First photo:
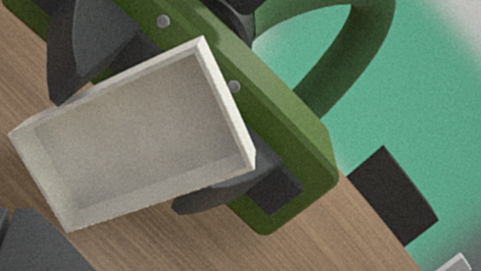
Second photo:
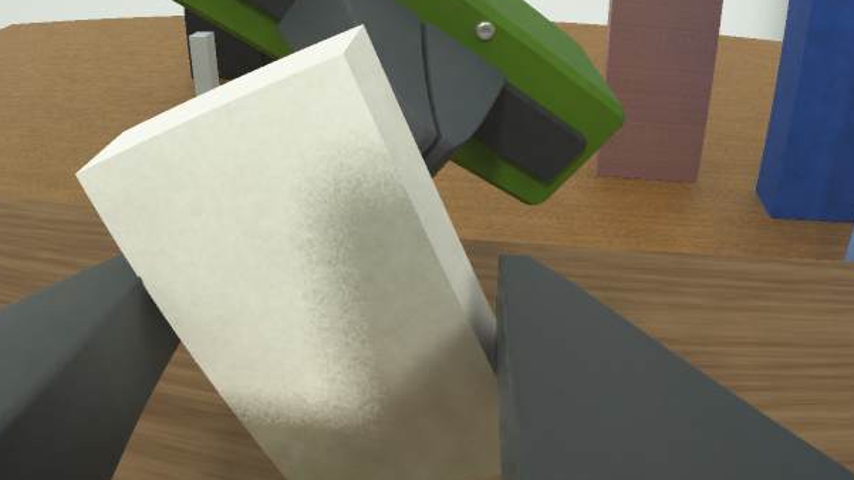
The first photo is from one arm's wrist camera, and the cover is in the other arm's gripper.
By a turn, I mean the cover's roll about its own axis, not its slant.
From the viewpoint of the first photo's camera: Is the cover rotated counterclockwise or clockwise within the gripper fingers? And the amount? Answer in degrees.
21.9° clockwise
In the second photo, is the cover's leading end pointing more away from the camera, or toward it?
away
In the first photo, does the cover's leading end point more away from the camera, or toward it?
toward
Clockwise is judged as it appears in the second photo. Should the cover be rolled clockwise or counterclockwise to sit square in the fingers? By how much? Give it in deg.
21.9° clockwise
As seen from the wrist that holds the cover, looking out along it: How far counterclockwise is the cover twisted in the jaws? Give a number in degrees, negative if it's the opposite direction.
21.9
